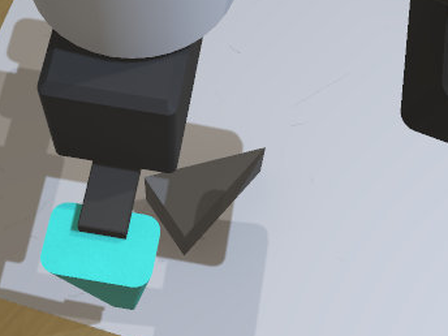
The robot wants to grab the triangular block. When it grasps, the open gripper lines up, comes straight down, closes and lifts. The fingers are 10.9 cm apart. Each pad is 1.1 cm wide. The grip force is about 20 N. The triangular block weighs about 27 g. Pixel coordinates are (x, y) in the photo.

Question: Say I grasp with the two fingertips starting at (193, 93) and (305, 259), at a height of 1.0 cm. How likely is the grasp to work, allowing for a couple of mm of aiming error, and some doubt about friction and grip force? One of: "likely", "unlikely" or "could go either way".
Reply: likely
